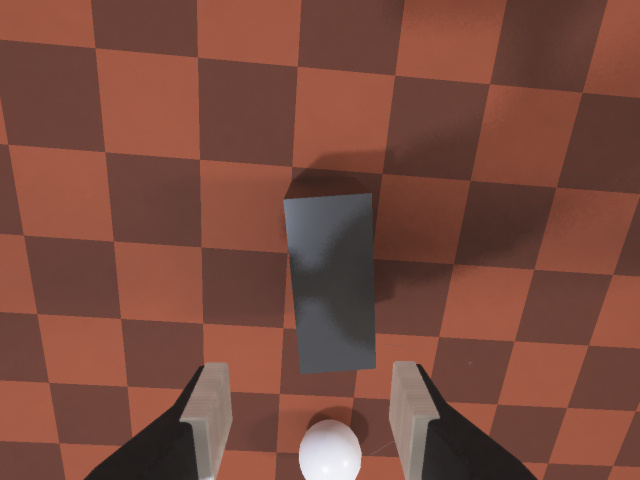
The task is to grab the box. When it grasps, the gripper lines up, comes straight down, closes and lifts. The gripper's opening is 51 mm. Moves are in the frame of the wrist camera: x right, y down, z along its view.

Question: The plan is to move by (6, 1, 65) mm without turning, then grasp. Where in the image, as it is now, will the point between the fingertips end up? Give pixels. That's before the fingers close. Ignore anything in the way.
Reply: (326, 337)

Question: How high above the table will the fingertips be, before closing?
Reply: 36 mm

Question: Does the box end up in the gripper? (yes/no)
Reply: yes

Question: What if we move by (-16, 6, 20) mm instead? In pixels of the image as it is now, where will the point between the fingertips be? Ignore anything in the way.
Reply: (270, 384)

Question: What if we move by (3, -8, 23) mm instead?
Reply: (321, 345)

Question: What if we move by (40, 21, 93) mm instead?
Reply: (382, 357)

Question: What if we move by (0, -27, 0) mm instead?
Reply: (311, 307)

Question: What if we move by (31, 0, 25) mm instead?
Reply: (390, 363)

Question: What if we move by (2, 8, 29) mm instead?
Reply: (318, 379)

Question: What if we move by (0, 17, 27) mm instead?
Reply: (312, 405)
